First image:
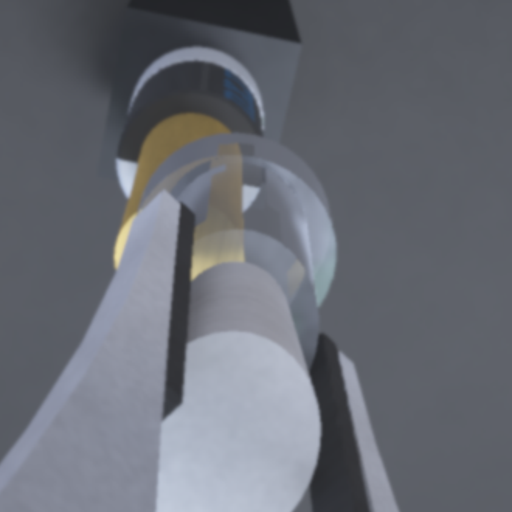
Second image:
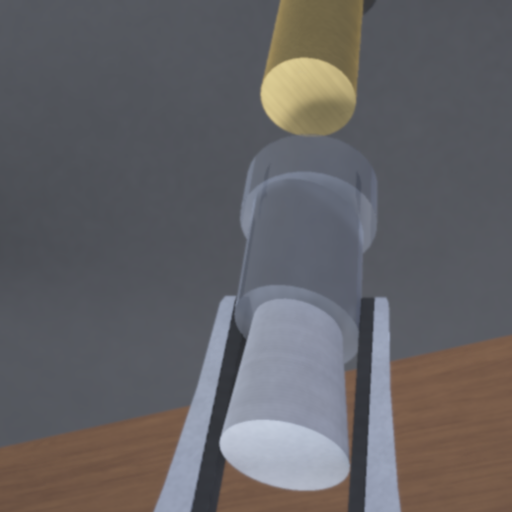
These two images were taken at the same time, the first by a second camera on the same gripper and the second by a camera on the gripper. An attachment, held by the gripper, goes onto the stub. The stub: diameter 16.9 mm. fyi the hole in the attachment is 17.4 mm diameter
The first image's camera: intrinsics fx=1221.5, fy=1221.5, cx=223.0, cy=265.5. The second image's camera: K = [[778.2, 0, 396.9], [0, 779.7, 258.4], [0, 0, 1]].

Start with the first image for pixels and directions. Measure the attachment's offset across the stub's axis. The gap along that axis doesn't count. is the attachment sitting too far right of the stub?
yes
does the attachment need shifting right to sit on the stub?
no
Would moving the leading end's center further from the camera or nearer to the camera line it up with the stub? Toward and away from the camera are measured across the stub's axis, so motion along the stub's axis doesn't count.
Further
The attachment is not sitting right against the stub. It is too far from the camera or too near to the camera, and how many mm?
Too near to the camera, by 9 mm.
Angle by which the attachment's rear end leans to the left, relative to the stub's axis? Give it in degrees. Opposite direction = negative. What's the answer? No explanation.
1
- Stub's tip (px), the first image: (179, 259)
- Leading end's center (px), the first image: (233, 226)
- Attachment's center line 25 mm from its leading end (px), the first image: (229, 305)
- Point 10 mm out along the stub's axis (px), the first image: (176, 287)
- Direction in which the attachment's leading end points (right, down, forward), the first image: [0.02, -0.35, 0.94]
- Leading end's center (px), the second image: (312, 184)
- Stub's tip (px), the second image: (308, 99)
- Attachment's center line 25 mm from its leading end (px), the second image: (302, 290)
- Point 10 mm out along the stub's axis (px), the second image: (303, 133)
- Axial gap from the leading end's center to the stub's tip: 11 mm
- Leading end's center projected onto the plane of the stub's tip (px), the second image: (317, 147)
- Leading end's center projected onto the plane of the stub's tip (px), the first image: (233, 199)
